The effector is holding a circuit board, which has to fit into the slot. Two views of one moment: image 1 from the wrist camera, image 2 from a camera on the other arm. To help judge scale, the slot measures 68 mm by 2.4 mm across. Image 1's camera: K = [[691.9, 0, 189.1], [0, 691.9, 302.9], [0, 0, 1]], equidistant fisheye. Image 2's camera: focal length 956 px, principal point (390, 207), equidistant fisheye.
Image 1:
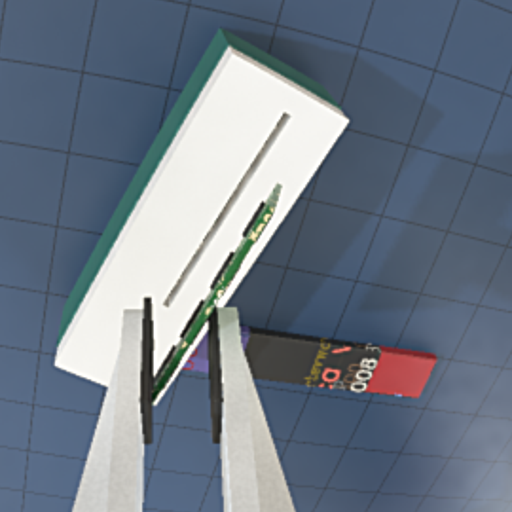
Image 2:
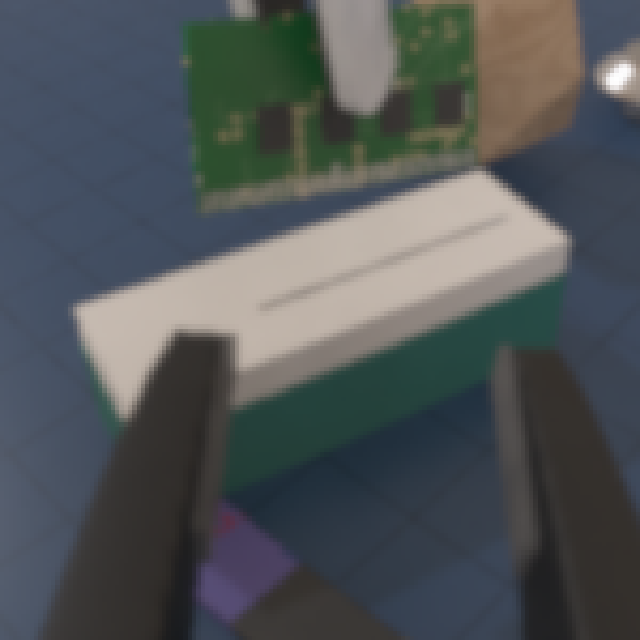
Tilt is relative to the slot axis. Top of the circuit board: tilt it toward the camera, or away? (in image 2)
Toward
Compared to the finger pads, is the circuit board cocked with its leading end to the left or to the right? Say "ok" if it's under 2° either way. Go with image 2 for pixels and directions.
right
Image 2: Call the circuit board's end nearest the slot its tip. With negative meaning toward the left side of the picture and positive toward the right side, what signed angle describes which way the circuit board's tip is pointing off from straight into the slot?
+3°
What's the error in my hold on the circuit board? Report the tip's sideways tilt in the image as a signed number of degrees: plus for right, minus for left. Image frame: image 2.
3°
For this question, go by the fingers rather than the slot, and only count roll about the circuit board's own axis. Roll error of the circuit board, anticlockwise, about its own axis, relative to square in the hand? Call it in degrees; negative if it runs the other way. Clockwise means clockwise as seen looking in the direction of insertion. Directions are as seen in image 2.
-30
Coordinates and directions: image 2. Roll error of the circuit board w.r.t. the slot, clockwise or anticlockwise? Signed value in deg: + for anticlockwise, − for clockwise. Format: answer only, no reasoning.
0
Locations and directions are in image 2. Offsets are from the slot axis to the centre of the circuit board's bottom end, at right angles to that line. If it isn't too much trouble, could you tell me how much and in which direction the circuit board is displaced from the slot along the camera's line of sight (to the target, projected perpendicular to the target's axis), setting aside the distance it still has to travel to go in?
6.9 mm toward the camera
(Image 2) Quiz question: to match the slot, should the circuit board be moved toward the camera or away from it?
Away from it
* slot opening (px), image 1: (223, 215)
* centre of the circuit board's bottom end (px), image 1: (210, 295)
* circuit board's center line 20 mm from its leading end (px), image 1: (198, 320)
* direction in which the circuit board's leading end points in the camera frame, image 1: [0.17, -0.29, 0.94]
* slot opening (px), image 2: (392, 259)
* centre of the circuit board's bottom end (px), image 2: (348, 187)
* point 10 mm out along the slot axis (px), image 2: (393, 224)
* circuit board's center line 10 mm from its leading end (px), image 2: (346, 140)
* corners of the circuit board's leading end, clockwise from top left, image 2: (203, 213), (470, 165), (474, 166), (205, 214)
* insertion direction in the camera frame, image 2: [-0.01, 0.82, 0.57]
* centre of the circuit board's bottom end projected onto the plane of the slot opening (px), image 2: (349, 278)
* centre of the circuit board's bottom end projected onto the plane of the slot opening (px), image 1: (204, 250)
